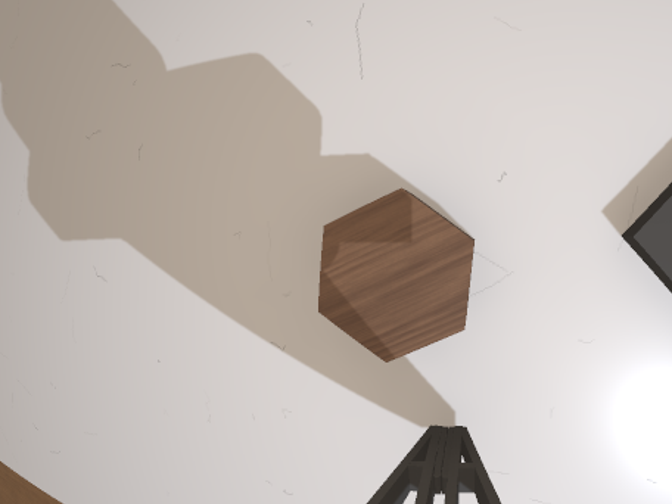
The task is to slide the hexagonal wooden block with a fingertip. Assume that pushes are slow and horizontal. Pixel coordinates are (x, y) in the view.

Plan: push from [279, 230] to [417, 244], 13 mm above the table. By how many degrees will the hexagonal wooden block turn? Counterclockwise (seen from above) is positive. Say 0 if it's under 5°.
-36
